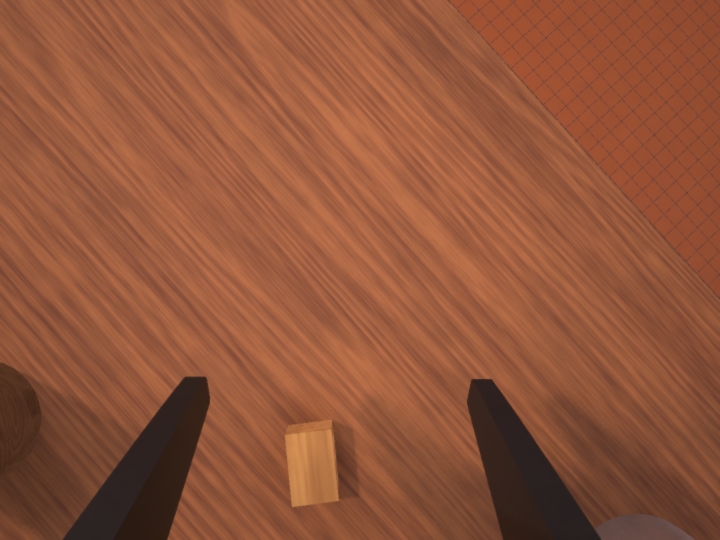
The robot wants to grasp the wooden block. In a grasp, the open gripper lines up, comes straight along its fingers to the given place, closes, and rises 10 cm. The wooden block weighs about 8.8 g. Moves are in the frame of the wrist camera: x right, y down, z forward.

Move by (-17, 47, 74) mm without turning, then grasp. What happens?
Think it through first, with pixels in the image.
Open fingertips: (226, 438) and (401, 438)
Their height above the table: 13 mm
Way in: clear.
The fingers overlap it by 7 mm from their tips.
Width at the pads: 24 mm
Once gripped, the pads press on it head-on.
Weight: about 8.8 g
Center of mass: (312, 461)
The pads can hold that.
Answer: It's held firmly, and lifts cleanly.

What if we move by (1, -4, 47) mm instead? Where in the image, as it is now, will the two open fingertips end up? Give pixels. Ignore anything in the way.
(247, 350) and (445, 352)

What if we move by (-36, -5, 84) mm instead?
(198, 336) and (365, 338)
